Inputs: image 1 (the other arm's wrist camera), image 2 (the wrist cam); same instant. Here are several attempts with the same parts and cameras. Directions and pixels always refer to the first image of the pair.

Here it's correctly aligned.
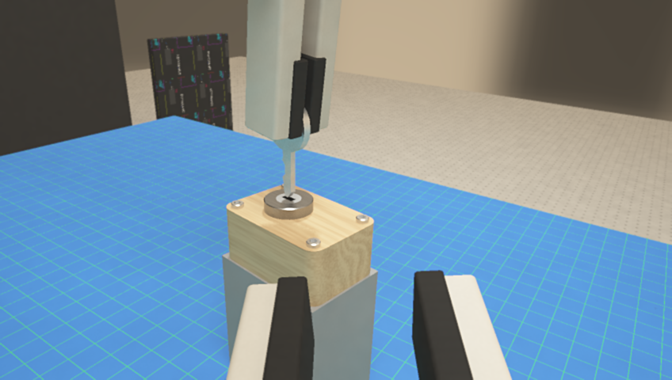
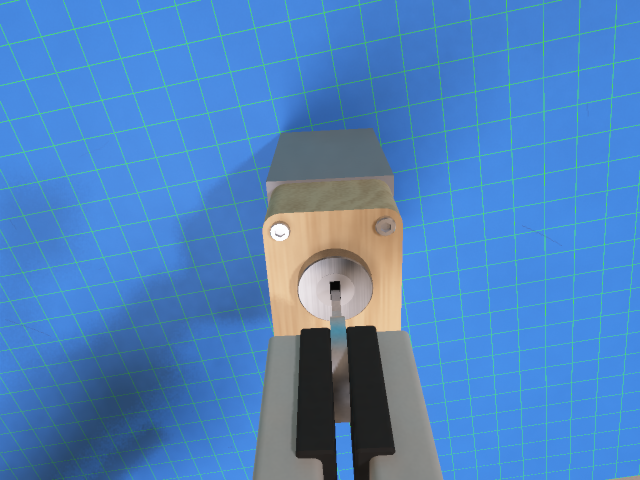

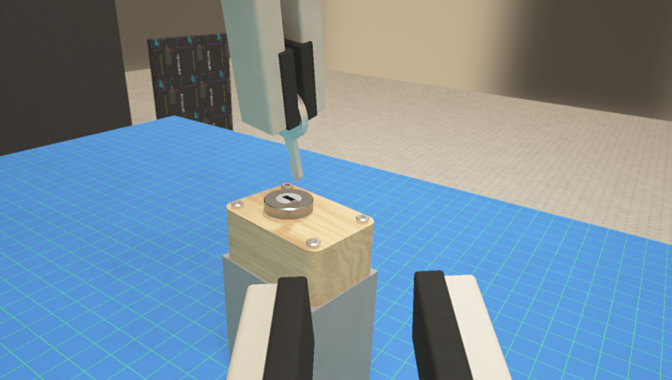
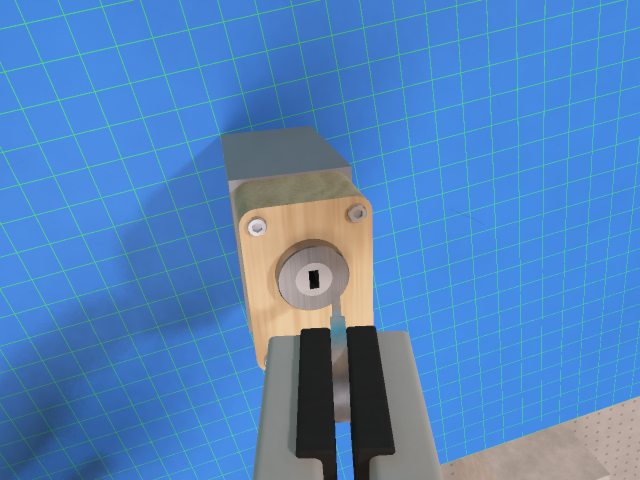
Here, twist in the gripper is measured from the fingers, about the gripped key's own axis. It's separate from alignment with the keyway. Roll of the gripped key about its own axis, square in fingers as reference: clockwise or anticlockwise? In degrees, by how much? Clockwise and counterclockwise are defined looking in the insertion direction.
0°
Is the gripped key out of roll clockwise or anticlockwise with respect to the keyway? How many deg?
0°

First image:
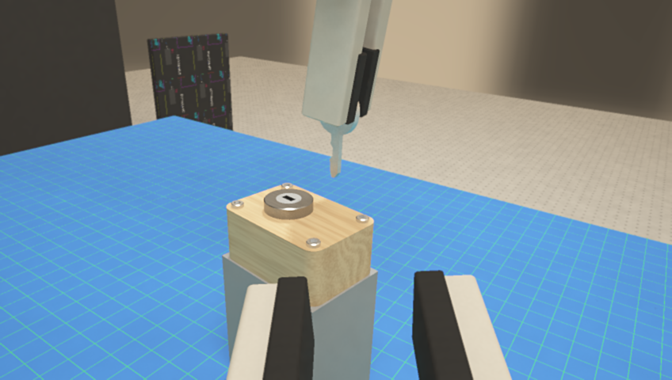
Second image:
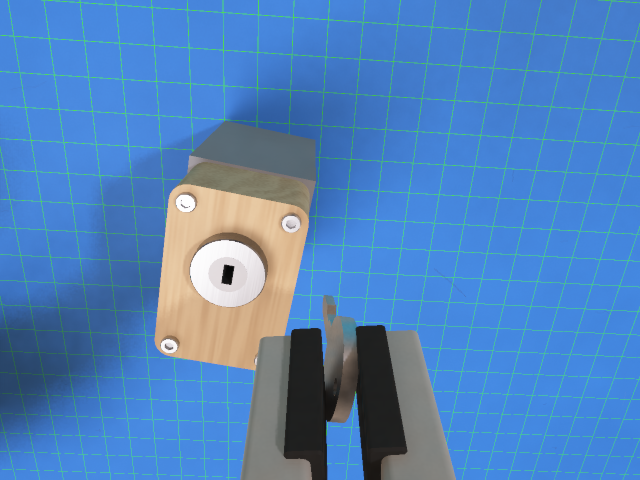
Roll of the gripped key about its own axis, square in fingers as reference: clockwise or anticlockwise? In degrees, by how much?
Clockwise, 13°
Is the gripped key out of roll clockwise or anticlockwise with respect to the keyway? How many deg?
Anticlockwise, 2°
